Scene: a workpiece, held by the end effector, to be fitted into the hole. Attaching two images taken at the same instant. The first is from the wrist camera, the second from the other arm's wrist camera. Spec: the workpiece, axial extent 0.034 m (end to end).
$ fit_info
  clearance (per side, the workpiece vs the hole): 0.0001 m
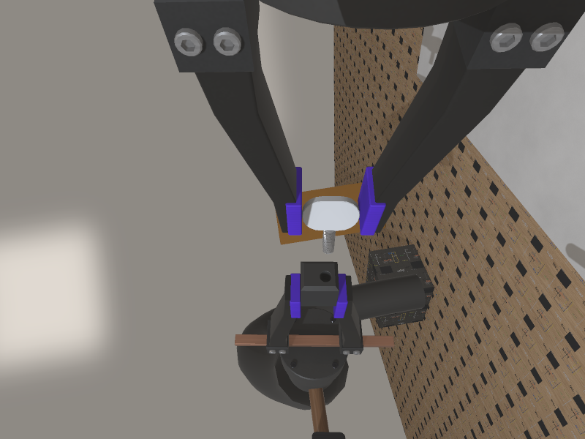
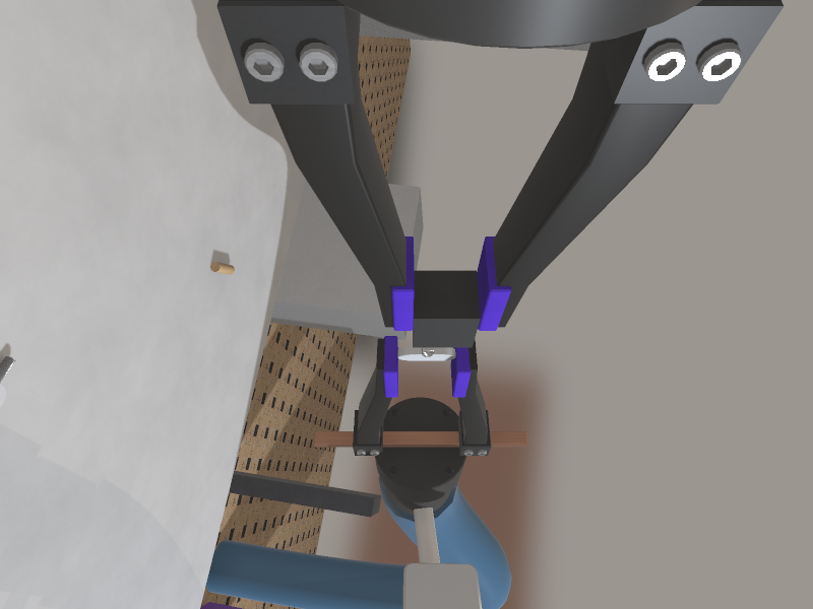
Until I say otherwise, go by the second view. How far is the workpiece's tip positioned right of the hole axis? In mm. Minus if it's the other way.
-0.7
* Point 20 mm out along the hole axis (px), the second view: (429, 351)
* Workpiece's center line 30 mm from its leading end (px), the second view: (426, 356)
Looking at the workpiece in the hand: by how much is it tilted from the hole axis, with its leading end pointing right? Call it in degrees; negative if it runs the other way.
2
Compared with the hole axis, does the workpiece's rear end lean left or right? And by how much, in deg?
Left, 2 degrees
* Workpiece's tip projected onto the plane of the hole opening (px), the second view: (431, 319)
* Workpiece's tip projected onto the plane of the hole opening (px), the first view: (325, 269)
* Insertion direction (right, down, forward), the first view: [0.02, 0.55, 0.83]
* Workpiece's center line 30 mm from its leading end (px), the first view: (331, 204)
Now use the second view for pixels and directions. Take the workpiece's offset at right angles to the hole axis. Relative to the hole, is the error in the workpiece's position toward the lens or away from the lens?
Away from the lens
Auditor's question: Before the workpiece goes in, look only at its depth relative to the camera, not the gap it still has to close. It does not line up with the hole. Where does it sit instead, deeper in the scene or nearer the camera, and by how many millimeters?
Deeper in the scene, 4.0 mm
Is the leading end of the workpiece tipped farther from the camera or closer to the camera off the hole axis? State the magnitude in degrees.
Closer, 13 degrees
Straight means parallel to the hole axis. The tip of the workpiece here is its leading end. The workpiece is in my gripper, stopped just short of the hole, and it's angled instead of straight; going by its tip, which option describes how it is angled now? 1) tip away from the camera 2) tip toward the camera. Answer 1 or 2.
2
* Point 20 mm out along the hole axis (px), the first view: (327, 259)
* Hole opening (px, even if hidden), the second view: (432, 330)
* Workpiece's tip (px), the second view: (428, 344)
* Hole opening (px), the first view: (325, 276)
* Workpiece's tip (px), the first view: (328, 250)
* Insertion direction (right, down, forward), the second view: [0.00, -0.47, -0.88]
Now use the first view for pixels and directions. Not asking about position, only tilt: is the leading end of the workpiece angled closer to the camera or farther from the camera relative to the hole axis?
Closer
